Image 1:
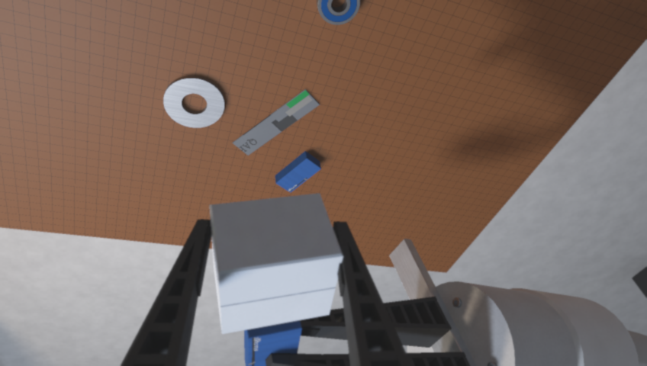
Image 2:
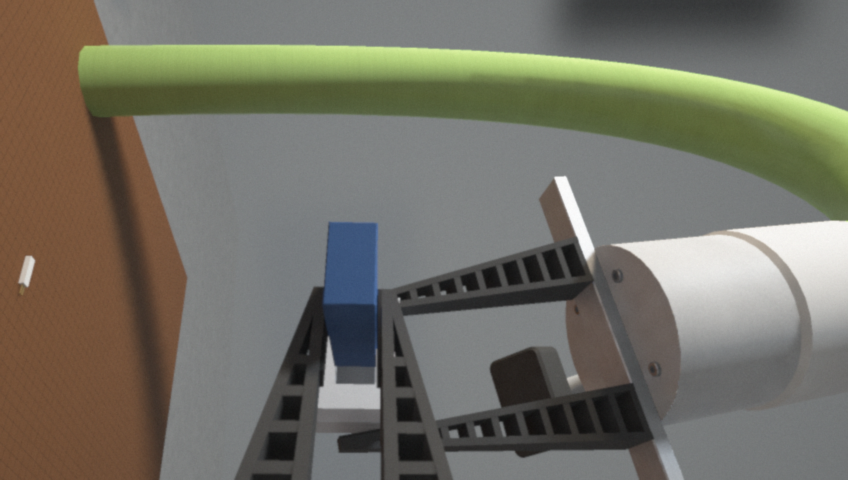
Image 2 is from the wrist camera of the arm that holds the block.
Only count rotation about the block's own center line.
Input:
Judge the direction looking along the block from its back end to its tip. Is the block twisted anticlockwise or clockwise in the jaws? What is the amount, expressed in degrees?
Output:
0°

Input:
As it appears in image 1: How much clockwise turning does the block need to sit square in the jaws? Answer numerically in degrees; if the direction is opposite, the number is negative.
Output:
0
